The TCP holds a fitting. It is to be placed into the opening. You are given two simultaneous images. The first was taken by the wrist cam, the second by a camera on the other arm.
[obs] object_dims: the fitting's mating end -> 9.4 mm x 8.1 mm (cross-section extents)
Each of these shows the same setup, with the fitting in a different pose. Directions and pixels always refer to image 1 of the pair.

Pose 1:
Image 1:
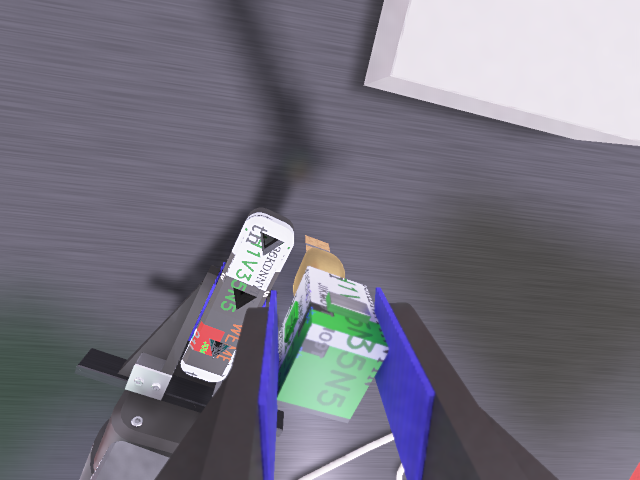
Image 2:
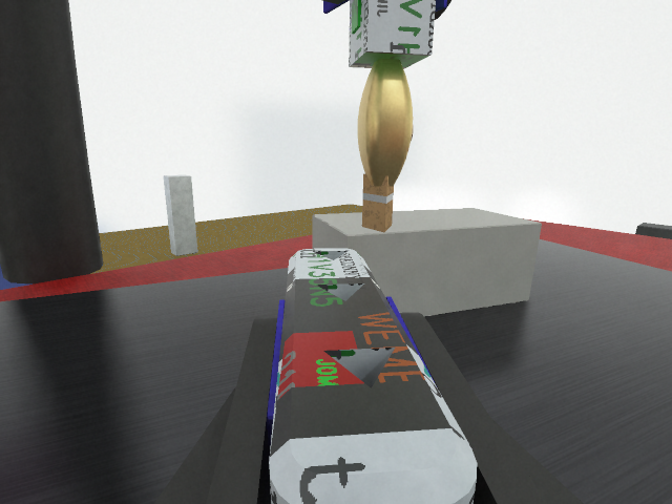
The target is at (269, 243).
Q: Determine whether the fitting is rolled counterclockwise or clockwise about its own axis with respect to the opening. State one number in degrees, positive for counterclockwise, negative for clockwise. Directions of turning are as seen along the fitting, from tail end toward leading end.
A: 5
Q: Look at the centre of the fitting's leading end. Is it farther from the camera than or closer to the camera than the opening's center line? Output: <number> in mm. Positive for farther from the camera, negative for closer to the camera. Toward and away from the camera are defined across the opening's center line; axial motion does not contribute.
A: -1.4
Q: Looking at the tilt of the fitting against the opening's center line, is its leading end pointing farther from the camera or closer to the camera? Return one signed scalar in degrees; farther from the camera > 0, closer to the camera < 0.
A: -1
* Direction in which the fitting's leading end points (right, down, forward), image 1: [-0.07, -0.36, 0.93]

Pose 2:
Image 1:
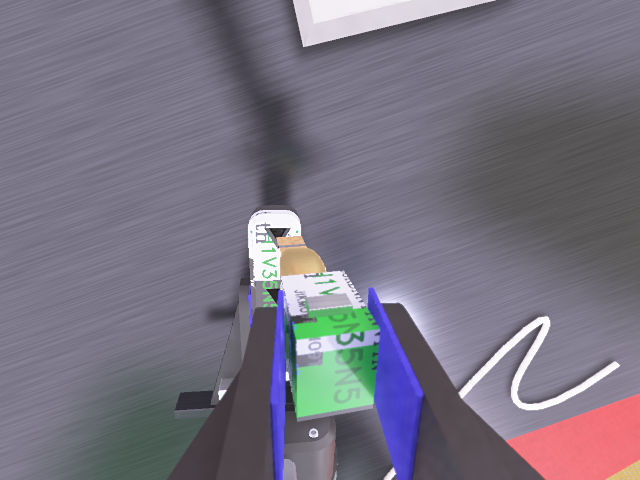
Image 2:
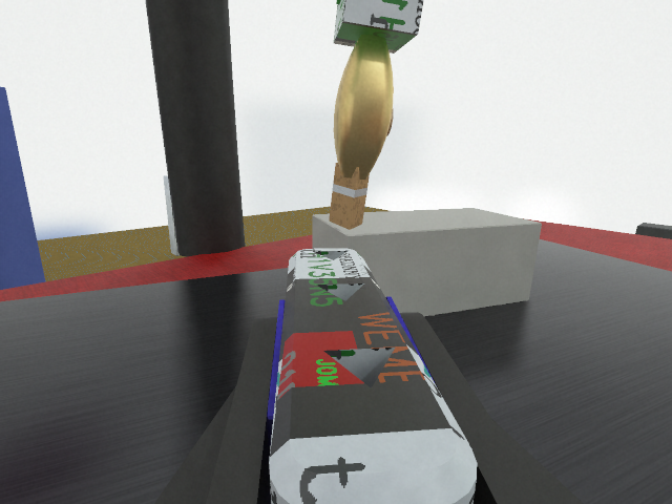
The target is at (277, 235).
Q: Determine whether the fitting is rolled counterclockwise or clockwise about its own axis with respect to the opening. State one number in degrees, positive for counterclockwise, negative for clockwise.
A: 1
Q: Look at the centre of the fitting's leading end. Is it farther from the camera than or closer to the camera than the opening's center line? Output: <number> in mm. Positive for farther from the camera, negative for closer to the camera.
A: 0.4
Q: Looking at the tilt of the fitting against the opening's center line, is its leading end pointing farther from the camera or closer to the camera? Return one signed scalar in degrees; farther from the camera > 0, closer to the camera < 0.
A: -2
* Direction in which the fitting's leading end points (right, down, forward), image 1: [-0.22, -0.37, 0.90]

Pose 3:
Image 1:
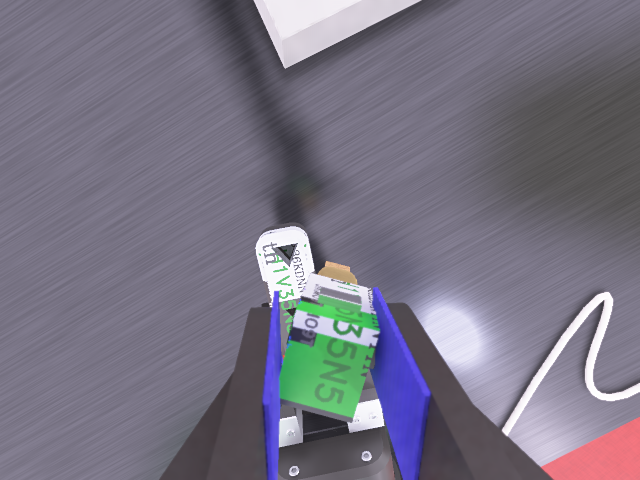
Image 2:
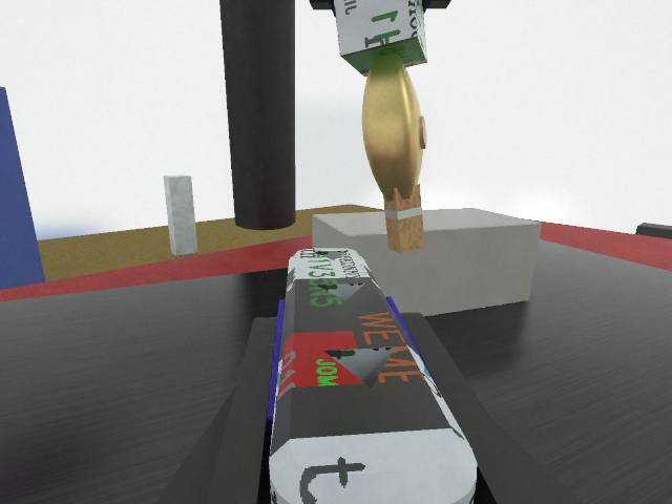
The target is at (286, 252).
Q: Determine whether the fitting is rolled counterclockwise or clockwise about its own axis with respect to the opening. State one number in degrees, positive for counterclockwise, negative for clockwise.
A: -24
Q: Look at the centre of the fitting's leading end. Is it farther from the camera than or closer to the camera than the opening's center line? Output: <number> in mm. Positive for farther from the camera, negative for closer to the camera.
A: 8.3
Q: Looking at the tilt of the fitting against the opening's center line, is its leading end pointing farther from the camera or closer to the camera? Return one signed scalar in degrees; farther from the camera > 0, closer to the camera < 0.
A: 5
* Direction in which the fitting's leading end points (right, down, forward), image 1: [0.07, -0.19, 0.98]

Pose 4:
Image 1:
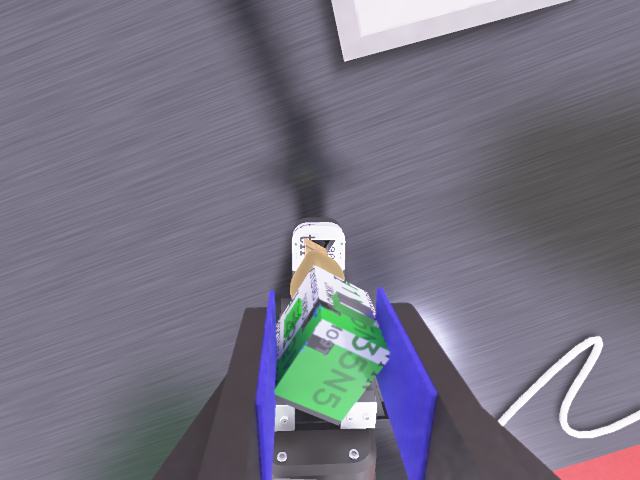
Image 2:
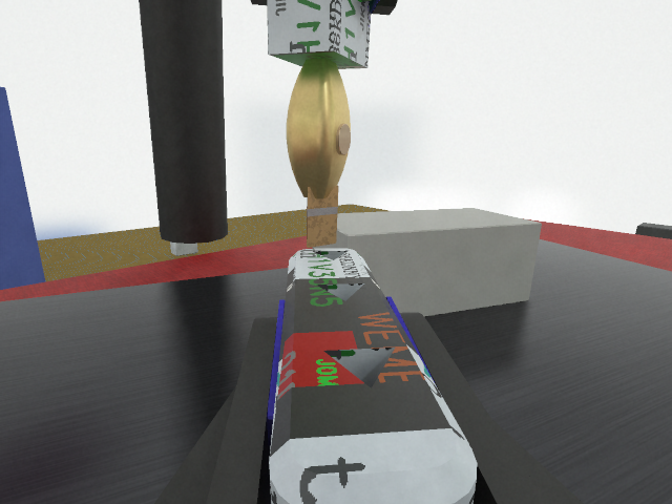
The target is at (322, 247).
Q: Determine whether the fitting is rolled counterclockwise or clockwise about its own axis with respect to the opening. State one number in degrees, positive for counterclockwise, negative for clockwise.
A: -30
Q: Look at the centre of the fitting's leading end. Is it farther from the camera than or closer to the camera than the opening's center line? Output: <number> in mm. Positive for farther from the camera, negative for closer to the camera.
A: -1.1
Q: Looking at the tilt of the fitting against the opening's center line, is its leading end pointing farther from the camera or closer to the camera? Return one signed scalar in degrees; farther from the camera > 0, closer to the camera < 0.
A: -2
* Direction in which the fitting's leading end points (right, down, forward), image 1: [-0.08, -0.33, 0.94]
